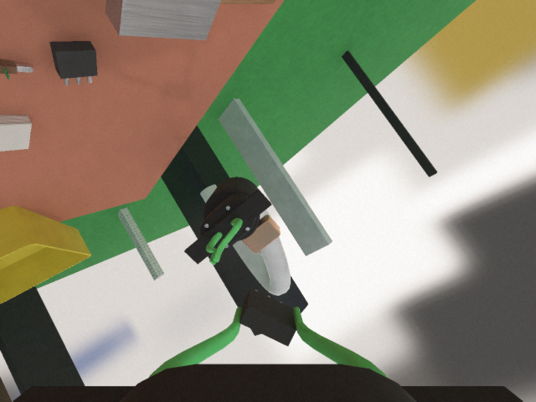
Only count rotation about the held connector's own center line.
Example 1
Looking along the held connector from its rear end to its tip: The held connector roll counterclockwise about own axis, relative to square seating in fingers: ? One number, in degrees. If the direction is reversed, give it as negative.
-26
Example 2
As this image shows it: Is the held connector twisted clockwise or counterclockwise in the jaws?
clockwise
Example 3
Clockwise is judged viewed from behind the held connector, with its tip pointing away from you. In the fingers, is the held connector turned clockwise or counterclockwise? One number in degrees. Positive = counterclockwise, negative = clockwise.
-26
